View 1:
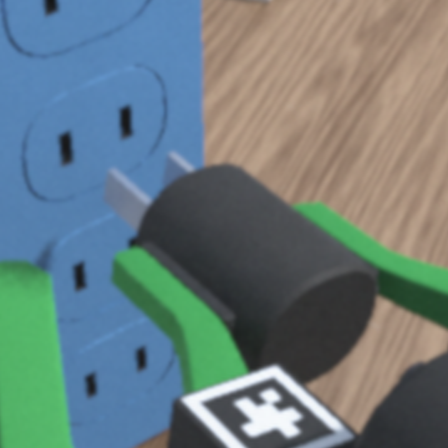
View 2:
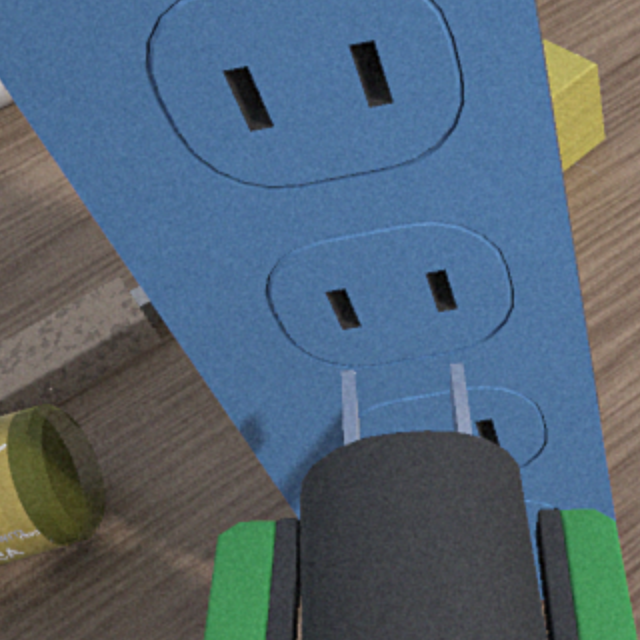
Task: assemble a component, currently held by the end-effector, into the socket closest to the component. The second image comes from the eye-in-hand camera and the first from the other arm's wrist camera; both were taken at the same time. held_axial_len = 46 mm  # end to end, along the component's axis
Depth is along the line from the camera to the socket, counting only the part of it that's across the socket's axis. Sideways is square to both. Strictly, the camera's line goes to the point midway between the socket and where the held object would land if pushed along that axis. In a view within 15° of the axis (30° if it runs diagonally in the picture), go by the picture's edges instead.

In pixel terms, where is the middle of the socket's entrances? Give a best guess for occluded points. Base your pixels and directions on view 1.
[96, 135]

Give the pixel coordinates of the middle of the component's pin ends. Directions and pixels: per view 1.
[137, 174]

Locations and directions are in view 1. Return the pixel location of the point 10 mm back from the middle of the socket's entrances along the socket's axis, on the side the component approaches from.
[126, 164]

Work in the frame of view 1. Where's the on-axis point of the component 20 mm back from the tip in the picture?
[209, 237]

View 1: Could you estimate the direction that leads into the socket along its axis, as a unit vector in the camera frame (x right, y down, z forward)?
[-0.49, -0.50, 0.71]

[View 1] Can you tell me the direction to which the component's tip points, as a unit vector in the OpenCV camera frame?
[-0.52, -0.49, 0.70]

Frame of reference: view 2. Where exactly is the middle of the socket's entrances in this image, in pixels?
[392, 300]

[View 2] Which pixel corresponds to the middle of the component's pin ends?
[403, 381]

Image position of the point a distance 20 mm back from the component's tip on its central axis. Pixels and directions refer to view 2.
[415, 524]

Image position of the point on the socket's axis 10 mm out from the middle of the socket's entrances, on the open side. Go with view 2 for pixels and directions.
[394, 361]

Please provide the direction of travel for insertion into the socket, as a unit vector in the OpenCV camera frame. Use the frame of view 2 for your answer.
[-0.10, -0.80, 0.59]

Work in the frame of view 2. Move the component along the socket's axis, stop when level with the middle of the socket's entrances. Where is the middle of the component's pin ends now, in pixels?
[399, 305]

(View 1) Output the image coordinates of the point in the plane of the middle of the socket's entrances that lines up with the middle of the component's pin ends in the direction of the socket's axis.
[99, 139]

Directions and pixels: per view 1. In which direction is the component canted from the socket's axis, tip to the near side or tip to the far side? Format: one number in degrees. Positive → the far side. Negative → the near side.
-0.9

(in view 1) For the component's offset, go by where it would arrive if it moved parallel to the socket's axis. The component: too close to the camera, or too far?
Too far

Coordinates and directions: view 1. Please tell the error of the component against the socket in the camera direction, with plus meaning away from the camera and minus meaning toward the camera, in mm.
+1.3 mm

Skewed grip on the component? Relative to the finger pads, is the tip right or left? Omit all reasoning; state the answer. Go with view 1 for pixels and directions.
Left

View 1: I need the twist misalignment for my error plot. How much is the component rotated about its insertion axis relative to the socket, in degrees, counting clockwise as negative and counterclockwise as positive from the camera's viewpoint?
-12.8°

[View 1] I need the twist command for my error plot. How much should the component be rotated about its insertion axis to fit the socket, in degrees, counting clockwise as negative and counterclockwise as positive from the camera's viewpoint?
12.8°

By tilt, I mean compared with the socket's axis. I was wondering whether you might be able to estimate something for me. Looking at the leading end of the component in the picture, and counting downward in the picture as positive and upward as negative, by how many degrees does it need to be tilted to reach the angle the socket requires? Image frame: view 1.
-1.7°

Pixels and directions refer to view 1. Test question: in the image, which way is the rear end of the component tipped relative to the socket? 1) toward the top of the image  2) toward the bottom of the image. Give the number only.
1

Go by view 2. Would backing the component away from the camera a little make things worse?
Yes

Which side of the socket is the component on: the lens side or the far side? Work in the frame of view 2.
the far side
